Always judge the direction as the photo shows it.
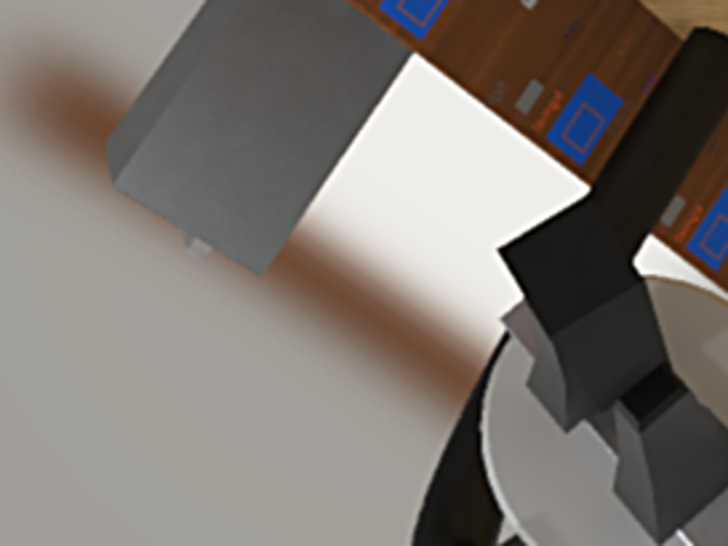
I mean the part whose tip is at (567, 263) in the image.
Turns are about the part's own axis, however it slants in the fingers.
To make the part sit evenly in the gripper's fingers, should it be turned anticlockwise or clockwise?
anticlockwise
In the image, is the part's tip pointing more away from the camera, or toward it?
toward
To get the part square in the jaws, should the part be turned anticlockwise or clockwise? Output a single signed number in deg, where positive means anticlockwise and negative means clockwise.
10
